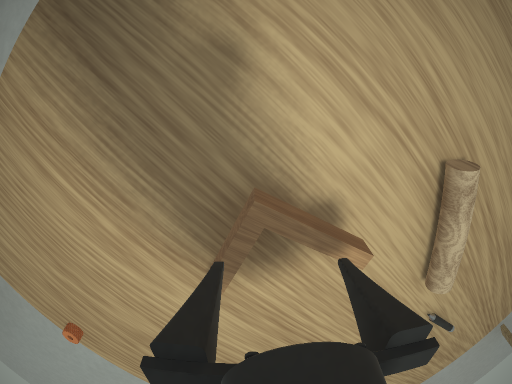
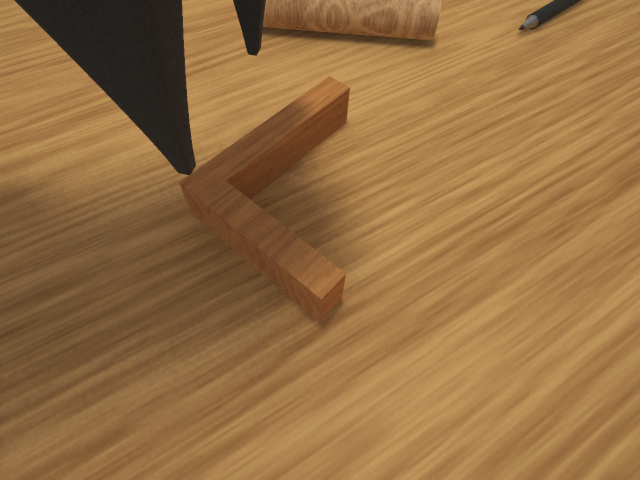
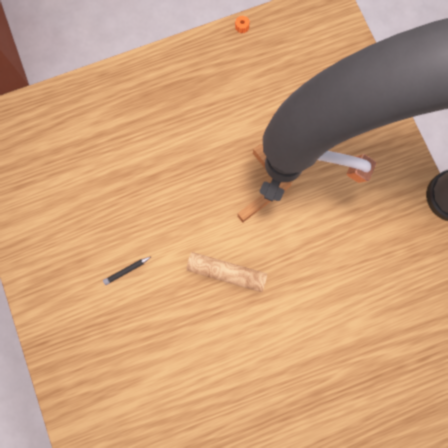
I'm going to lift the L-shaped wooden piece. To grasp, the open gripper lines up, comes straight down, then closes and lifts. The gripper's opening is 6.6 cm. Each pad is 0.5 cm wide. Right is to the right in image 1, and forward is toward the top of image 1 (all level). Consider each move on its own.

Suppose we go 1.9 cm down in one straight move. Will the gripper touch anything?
No.

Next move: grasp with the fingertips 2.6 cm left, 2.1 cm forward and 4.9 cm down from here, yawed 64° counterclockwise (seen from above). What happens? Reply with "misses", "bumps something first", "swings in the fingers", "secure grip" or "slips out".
misses

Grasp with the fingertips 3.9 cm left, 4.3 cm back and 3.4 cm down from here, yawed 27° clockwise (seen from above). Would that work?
No.

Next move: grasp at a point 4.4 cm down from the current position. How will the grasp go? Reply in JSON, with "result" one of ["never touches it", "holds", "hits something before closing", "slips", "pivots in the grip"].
{"result": "hits something before closing"}

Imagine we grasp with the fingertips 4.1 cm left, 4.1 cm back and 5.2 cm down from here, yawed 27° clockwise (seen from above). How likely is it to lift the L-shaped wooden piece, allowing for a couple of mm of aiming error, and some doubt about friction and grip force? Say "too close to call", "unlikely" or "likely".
likely
